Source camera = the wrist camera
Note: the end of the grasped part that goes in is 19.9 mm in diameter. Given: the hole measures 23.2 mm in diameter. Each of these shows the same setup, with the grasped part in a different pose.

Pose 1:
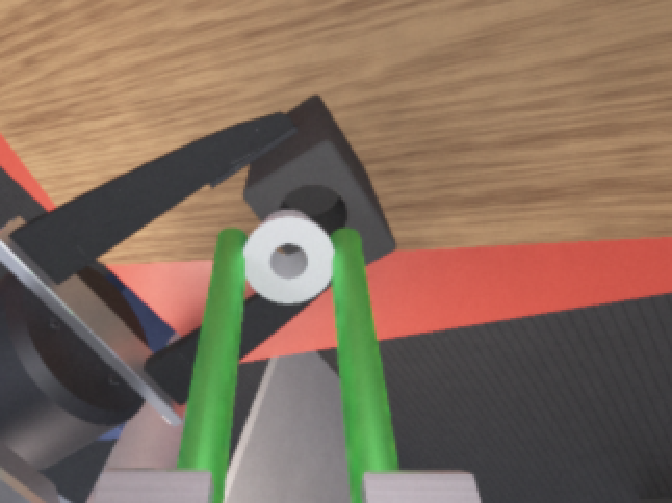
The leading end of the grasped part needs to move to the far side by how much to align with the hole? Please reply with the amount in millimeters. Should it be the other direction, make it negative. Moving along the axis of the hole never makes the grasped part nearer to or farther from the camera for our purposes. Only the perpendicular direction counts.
-4.1
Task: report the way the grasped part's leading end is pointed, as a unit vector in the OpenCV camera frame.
[-0.01, -0.31, 0.95]
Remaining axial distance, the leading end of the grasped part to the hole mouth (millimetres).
7.1 mm

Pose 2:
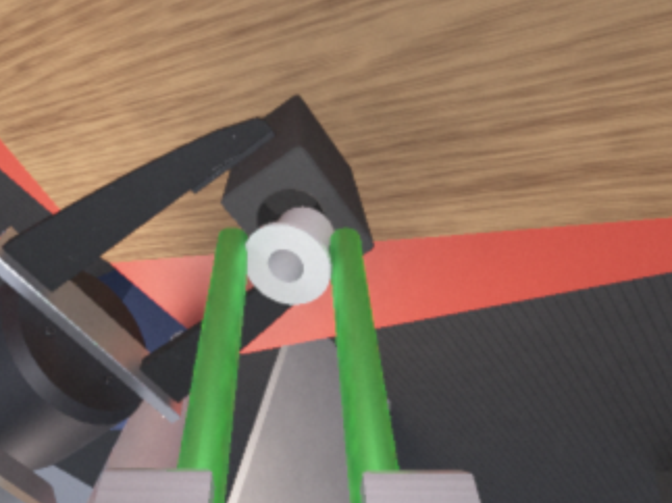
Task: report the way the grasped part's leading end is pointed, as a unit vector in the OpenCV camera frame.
[0.31, -0.44, 0.84]
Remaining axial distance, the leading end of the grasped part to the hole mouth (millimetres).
10.5 mm

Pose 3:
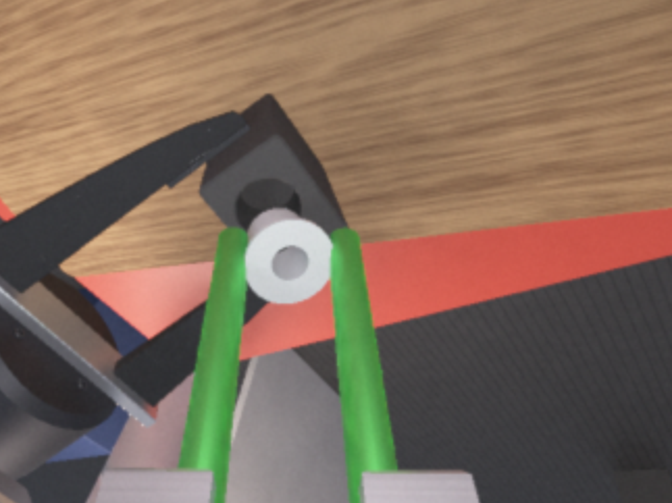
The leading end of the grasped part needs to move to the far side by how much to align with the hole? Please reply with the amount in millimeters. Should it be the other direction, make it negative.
-4.0
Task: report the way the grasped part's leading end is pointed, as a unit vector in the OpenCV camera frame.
[-0.20, -0.36, 0.91]
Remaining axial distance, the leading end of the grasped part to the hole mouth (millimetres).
13.6 mm

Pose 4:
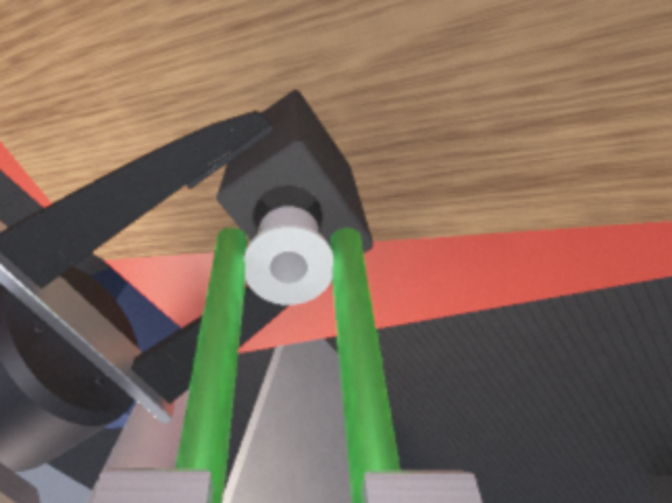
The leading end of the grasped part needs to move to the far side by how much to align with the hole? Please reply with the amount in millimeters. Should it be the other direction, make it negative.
-3.0
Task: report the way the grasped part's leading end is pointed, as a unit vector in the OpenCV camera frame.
[0.00, -0.48, 0.88]
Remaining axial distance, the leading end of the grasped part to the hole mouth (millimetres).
5.8 mm

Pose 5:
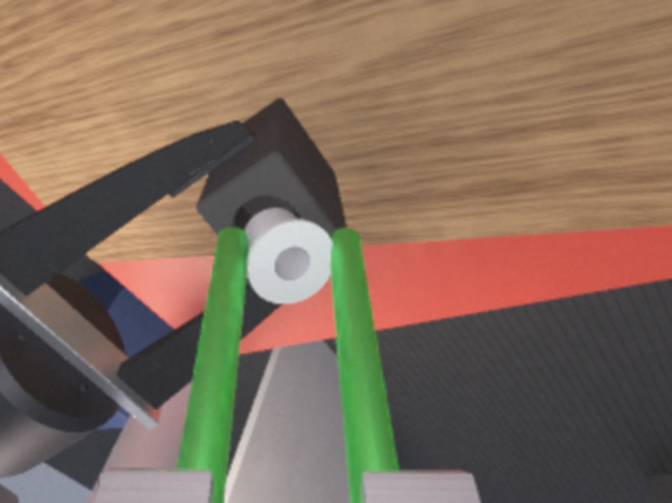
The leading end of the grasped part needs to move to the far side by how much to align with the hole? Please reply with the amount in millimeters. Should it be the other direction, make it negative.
+0.2
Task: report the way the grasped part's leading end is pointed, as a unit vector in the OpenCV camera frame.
[-0.30, -0.38, 0.87]
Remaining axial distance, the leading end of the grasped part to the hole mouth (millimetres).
6.4 mm

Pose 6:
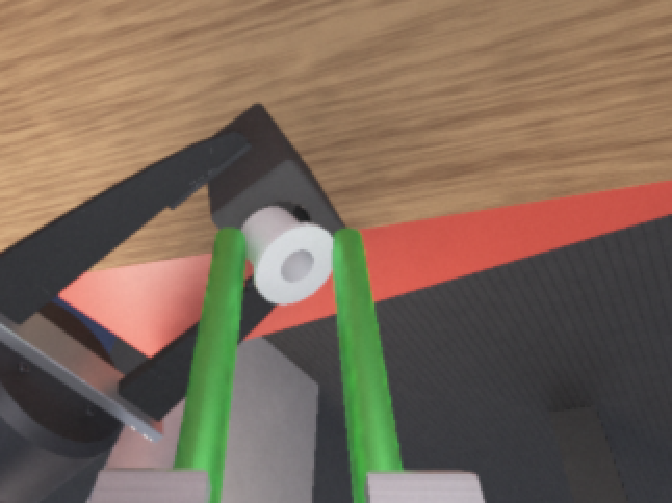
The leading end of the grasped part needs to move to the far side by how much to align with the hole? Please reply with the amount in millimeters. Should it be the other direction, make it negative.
+7.4
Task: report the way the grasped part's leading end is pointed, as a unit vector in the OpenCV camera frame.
[-0.46, -0.45, 0.76]
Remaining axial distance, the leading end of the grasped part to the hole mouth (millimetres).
11.3 mm
